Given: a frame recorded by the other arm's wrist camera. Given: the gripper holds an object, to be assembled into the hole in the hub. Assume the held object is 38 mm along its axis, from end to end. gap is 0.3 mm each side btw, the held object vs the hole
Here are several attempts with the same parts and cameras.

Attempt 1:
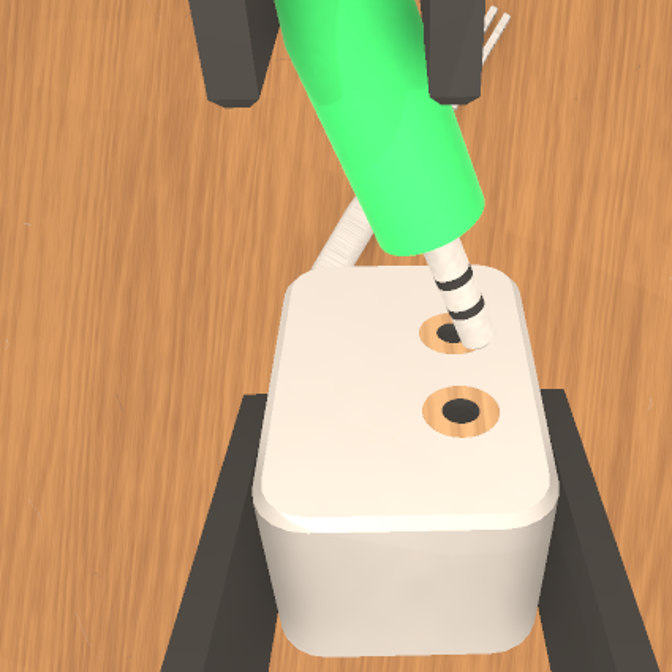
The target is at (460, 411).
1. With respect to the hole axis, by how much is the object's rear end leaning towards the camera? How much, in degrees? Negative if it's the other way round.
3

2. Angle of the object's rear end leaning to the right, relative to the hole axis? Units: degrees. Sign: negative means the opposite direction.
-21

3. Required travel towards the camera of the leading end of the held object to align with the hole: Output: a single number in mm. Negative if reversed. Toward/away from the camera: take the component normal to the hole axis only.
-0.6
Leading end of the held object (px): (480, 340)

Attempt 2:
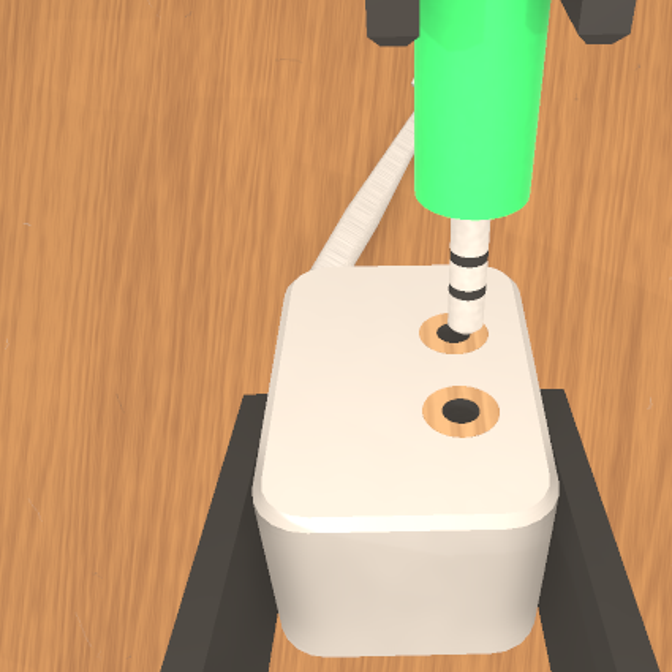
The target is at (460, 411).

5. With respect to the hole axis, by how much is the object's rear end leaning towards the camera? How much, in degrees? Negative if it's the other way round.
0

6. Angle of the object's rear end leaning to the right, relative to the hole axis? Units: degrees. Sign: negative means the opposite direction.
0

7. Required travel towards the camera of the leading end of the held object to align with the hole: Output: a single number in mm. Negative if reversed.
0.0
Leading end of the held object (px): (465, 326)

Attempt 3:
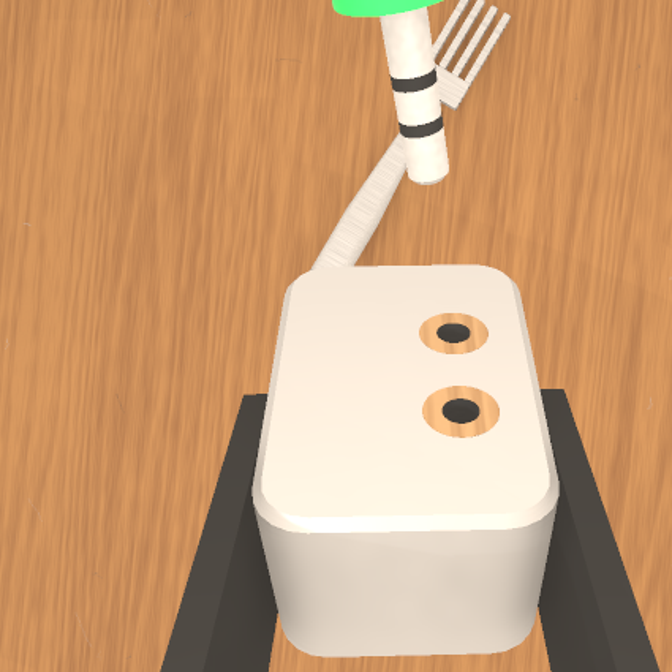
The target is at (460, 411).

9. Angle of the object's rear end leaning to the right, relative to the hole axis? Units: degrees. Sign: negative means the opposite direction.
-9

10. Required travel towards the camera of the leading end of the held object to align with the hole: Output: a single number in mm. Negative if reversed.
-0.2
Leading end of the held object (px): (429, 178)

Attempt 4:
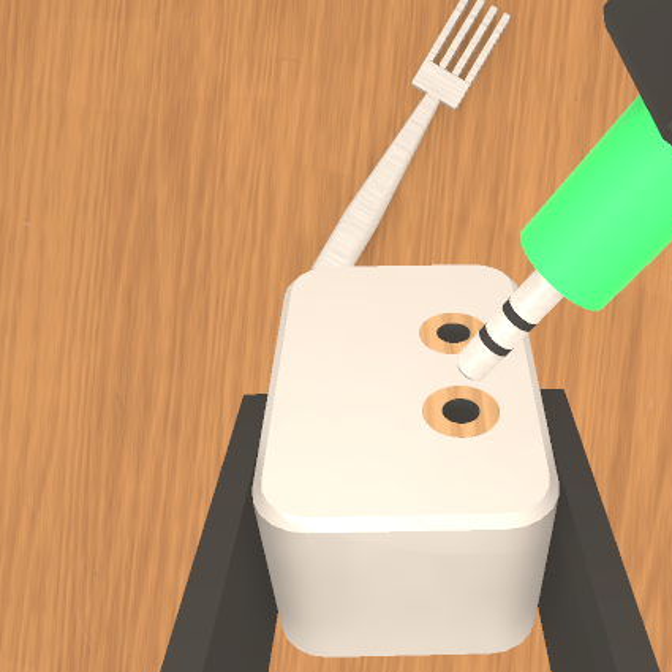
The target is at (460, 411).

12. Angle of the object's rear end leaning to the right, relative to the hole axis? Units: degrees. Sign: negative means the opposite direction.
35

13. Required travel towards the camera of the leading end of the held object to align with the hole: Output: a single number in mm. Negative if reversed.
-3.1
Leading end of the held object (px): (467, 370)

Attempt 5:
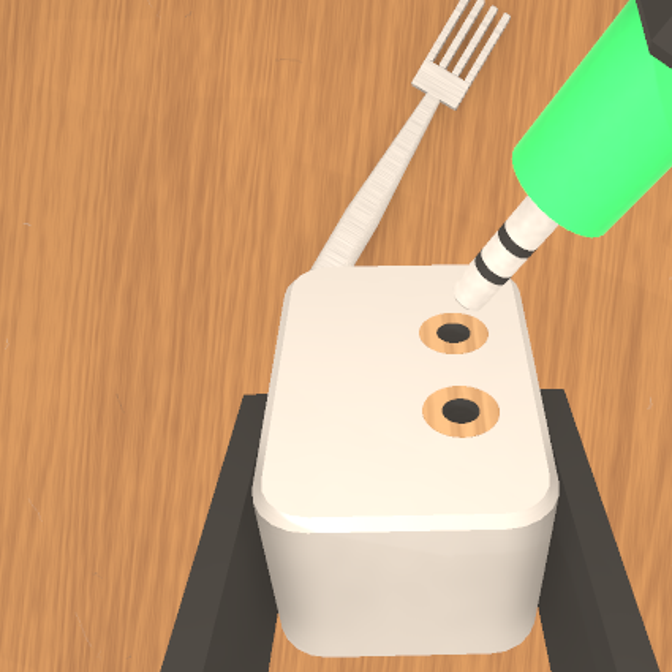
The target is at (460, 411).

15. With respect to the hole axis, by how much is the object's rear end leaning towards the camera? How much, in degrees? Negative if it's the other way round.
9

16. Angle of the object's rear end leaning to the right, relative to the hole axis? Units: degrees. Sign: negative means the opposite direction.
31

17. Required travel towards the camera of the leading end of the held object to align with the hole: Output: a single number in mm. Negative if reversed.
-2.2
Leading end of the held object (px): (465, 298)

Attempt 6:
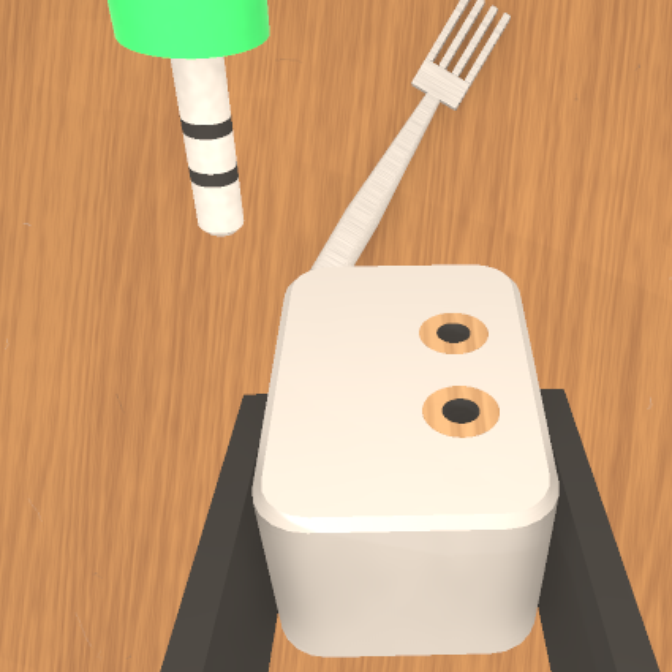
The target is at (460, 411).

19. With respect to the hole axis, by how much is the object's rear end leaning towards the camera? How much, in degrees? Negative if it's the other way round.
0

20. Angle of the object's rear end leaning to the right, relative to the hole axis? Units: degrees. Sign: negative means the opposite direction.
3

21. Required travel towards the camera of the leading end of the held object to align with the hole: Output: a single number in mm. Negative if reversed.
-5.6
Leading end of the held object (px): (222, 228)

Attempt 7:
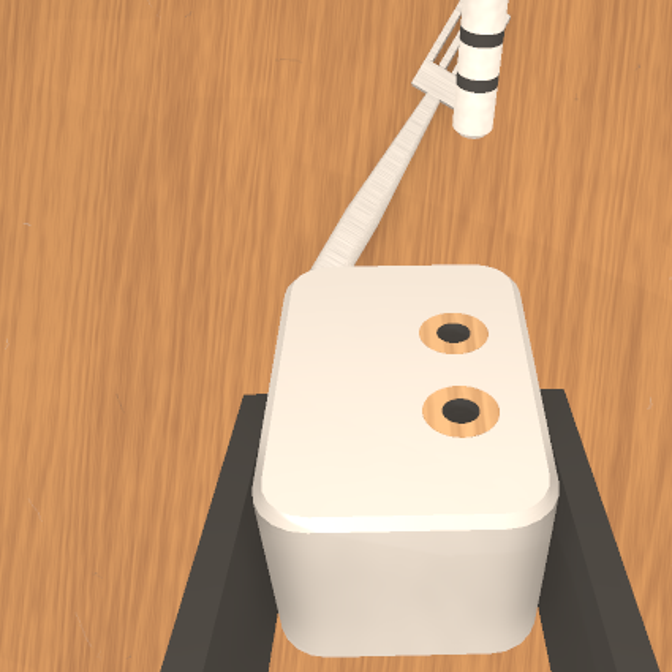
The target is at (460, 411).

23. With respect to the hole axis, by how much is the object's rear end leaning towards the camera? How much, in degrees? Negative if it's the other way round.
5

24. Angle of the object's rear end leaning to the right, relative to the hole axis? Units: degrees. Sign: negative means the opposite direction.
3

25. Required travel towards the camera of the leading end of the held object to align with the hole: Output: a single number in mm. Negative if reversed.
5.3
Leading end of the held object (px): (471, 131)
